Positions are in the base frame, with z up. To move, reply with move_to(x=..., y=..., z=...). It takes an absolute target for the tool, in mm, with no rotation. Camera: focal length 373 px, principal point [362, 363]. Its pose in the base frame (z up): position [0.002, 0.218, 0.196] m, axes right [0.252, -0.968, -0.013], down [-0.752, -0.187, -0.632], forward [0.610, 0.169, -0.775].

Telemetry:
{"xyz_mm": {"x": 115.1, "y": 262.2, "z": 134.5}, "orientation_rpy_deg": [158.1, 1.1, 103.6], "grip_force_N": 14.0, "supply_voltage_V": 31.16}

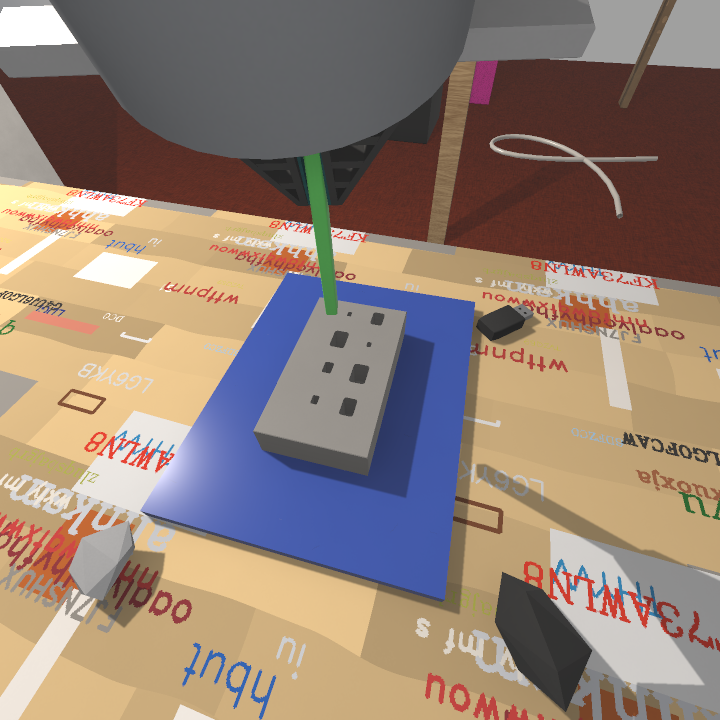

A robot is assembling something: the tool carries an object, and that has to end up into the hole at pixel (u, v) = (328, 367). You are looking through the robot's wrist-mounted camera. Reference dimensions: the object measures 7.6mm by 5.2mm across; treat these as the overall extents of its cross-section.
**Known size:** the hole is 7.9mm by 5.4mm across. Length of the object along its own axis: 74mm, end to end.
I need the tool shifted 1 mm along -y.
move_to(x=115.1, y=261.2, z=134.5)

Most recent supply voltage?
31.16 V
